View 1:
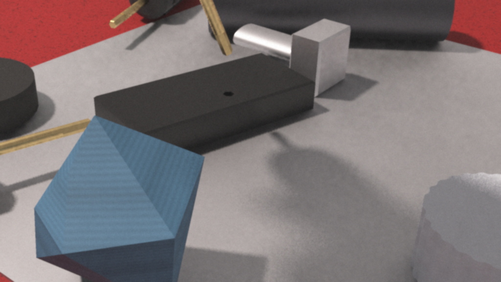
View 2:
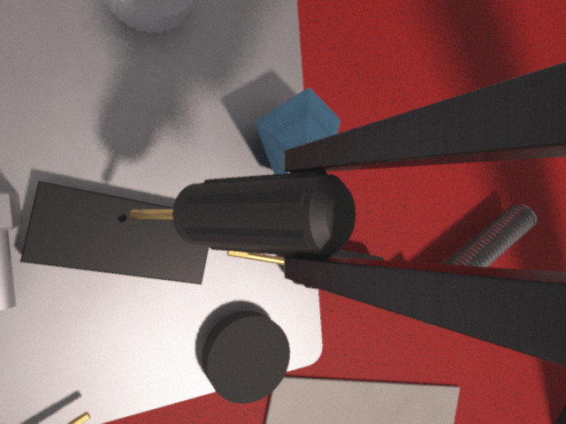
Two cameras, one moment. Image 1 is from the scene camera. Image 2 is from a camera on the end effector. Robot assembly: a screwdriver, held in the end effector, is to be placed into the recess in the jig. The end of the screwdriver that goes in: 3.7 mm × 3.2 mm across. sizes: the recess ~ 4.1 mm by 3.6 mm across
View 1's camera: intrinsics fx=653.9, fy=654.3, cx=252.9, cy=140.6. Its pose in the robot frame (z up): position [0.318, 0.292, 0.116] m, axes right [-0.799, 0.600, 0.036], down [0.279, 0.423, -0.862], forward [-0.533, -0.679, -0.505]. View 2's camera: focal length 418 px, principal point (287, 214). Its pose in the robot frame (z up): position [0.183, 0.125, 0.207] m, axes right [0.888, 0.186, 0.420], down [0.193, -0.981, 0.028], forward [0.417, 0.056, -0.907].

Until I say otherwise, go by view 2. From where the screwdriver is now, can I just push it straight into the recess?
No. Swing the screwdriver's rear end 27.7° to the left, pivoting on its tip. Turn it 10.7° clockwise, as seen from its rear end. Move the screwdriver 3 mm to the left and 2 mm toward the bottom of the picture. Then slide it straight in.
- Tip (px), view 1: (227, 52)
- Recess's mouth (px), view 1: (228, 93)
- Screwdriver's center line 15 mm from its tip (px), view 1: (214, 20)
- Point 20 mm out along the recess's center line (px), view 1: (229, 41)
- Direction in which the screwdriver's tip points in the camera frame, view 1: [0.26, 0.59, 0.77]
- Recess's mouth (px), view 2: (122, 217)
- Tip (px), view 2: (132, 214)
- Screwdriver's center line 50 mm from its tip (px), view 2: (219, 214)
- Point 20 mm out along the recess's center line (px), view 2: (125, 219)
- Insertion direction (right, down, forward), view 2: [-0.42, -0.03, 0.91]
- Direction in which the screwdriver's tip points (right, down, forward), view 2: [-0.79, 0.00, 0.61]
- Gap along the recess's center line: 17 mm
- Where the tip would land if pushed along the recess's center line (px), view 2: (129, 213)
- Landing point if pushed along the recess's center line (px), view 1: (227, 98)

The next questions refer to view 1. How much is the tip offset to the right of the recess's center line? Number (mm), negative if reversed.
-1
